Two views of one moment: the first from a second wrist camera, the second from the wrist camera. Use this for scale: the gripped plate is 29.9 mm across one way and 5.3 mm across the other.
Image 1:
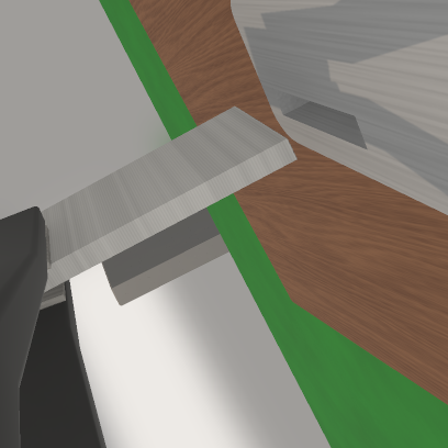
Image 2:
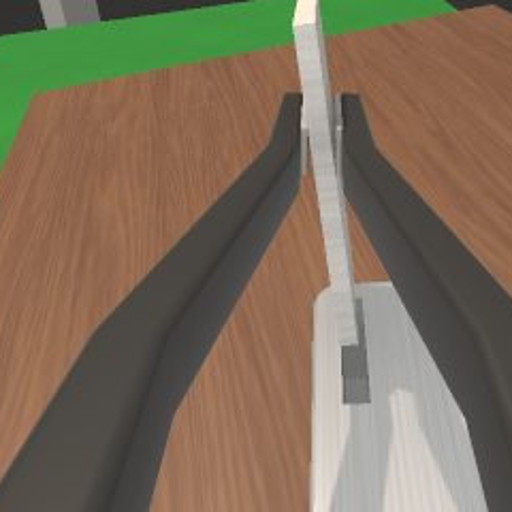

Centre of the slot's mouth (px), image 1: (314, 115)
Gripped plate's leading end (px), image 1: (263, 129)
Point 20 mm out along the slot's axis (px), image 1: (231, 157)
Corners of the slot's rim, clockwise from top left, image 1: (272, 88), (354, 115), (367, 150), (283, 115)
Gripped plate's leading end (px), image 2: (346, 301)
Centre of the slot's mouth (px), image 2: (353, 346)
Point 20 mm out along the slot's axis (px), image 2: (350, 296)
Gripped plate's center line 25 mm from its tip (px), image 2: (337, 234)
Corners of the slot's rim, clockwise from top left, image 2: (339, 298), (362, 297), (370, 403), (342, 404)
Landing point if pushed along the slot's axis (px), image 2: (348, 321)
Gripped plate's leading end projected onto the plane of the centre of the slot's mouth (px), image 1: (296, 112)

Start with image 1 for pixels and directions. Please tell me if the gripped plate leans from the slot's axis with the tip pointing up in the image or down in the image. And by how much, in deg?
1.2° up

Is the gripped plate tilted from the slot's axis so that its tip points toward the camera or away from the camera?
Toward

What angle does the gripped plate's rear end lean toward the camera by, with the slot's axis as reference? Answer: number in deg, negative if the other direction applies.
-4.9

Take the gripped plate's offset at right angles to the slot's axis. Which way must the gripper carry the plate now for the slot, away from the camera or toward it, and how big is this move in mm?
Toward the camera, 7.8 mm.

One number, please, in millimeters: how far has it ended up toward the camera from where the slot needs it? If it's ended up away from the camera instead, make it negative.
-7.8 mm

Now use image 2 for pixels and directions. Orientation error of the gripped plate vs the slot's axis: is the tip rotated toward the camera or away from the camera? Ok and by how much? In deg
4.0° toward

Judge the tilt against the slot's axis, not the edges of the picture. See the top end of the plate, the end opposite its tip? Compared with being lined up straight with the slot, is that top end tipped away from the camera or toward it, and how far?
Away from the camera, 4.0 degrees.
